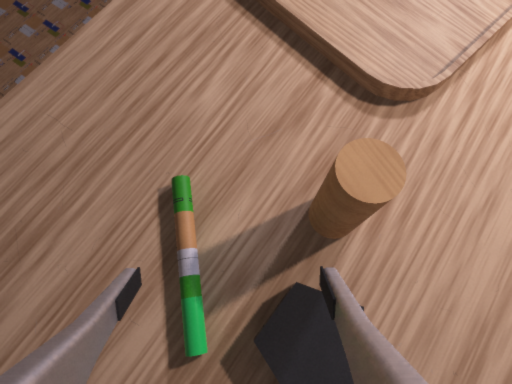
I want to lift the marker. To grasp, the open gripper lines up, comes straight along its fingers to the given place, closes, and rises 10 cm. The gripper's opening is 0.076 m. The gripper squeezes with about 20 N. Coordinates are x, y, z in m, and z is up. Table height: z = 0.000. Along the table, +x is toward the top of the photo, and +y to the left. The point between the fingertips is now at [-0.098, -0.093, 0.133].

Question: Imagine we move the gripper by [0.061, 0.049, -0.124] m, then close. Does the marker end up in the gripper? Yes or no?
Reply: Yes
